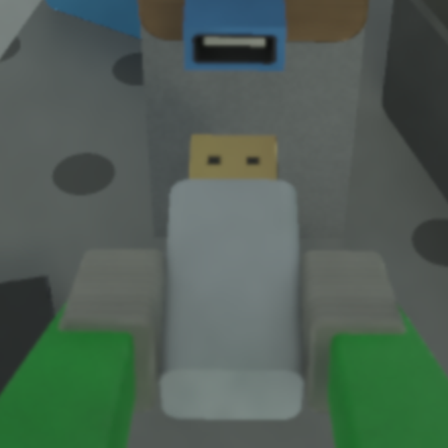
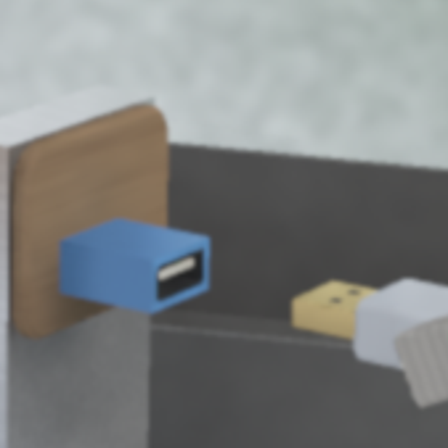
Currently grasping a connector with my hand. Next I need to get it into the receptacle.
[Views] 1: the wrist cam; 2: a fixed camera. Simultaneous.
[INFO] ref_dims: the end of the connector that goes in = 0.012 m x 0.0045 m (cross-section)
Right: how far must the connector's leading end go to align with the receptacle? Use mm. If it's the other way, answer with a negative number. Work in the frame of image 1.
+0.1
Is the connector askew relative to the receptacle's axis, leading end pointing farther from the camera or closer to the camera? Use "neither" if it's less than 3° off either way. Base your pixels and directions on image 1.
neither
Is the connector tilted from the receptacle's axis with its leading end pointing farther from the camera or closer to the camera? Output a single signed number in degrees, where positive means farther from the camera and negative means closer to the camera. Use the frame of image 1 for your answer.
0
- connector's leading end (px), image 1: (233, 146)
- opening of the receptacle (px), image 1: (234, 49)
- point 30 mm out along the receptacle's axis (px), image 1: (233, 176)
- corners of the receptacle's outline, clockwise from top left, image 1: (195, 36), (273, 37), (273, 61), (196, 61)
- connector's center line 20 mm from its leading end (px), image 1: (232, 247)
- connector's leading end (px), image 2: (312, 303)
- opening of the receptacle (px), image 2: (180, 275)
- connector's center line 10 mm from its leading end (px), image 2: (369, 315)
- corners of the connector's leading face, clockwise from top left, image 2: (292, 298), (333, 280), (332, 308), (291, 327)
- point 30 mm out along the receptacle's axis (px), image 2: (348, 311)
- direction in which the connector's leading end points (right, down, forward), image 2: [-0.90, -0.21, 0.38]
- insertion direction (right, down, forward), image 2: [-0.90, -0.21, 0.37]
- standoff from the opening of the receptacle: 23.6 mm
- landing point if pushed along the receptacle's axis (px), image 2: (180, 274)
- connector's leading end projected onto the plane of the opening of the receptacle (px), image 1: (234, 49)
